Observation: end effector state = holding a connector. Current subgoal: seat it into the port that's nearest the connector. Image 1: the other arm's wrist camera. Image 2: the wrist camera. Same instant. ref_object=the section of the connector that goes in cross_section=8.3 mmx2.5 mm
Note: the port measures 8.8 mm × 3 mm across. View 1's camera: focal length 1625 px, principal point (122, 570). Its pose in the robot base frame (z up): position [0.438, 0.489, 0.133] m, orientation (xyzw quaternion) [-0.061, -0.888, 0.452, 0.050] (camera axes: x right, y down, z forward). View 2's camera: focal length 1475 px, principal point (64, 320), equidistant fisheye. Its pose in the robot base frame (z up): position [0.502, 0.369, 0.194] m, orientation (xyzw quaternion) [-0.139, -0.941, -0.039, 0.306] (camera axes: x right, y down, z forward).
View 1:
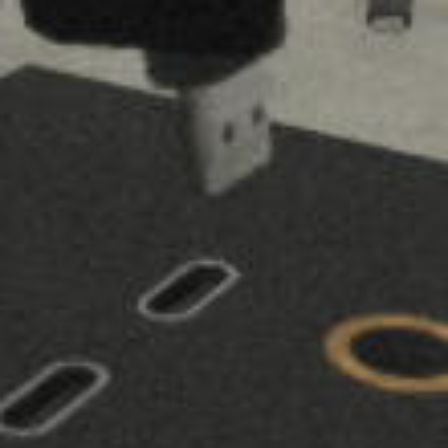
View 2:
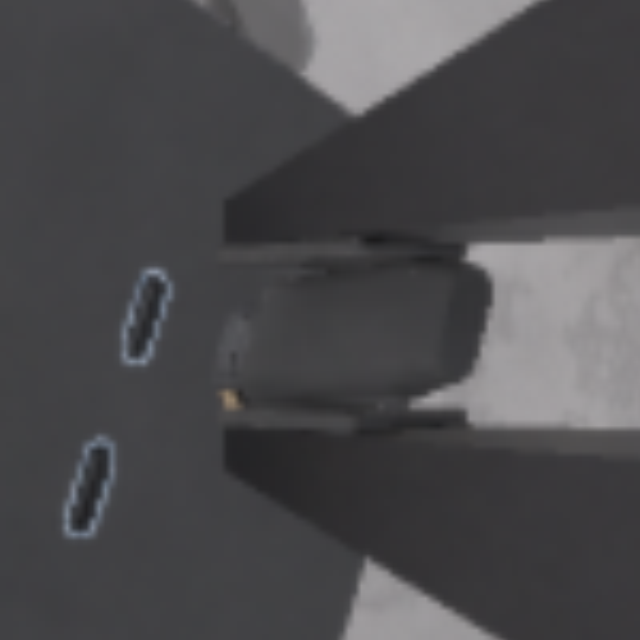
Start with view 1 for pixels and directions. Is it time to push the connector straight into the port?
No. Tilt the connector's back end 10 deg right and 4 deg closer to the camera, pivoting on its tip. Move the connector 2.2 mm left and 3.1 mm farther from the camera. Then slide it straight in.
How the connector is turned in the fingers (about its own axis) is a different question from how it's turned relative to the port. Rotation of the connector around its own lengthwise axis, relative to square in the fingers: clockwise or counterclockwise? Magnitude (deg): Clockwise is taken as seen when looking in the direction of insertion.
23 deg clockwise
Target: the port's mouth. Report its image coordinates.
(188, 290)
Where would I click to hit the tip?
(230, 176)
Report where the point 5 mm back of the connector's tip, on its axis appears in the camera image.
(222, 95)
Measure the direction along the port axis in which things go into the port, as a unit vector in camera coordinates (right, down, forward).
[-0.03, 0.81, 0.59]
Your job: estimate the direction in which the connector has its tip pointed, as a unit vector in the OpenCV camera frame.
[0.13, 0.85, 0.51]
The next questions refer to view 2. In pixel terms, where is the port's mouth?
(145, 317)
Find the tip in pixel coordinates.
(229, 348)
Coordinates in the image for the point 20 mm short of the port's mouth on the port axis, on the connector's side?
(294, 314)
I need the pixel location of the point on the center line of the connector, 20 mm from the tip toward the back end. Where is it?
(363, 333)
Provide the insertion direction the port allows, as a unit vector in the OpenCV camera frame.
[-0.59, 0.01, 0.81]
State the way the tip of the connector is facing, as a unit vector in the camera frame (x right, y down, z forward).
[-0.44, 0.07, 0.90]
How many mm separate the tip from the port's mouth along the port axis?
9.3 mm
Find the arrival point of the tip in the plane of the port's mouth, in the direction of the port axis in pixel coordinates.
(164, 348)
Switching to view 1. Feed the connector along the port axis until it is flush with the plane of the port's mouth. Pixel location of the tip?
(219, 313)
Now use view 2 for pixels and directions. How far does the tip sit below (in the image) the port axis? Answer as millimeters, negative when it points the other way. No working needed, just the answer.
2.9
